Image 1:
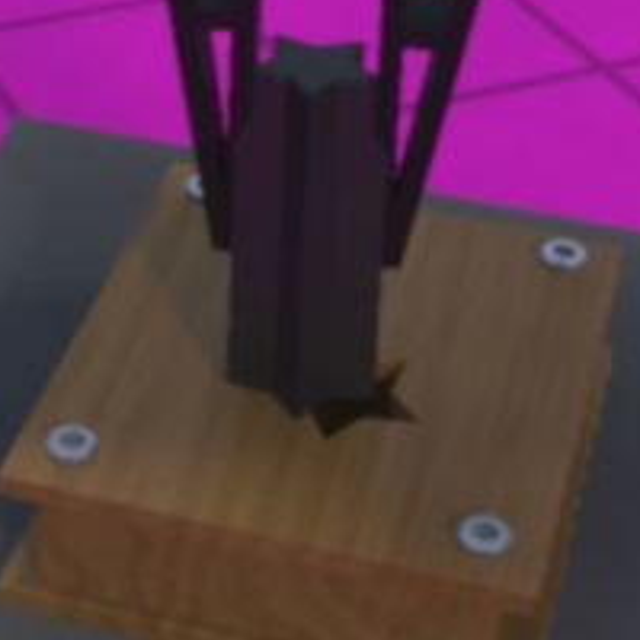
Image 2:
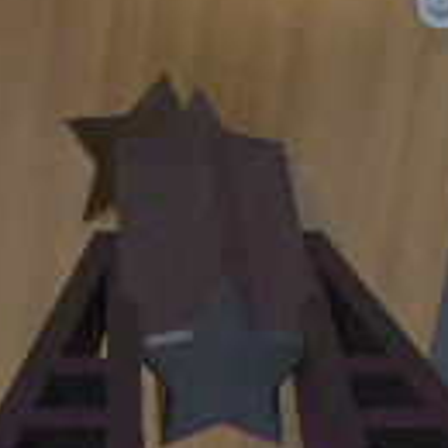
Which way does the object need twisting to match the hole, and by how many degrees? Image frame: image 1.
Clockwise, 9°

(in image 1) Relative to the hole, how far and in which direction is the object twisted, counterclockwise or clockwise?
It's twisted 9° counterclockwise.

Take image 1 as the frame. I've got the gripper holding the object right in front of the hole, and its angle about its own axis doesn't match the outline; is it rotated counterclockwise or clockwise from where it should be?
It's rotated 9° counterclockwise from where it should be.

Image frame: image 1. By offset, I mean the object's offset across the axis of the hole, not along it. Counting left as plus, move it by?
-4.1 mm

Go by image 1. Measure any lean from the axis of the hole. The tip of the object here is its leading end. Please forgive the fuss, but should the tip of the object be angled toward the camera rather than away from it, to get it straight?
No

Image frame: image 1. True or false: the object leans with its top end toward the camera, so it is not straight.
False

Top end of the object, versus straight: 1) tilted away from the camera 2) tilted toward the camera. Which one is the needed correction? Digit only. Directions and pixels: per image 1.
2
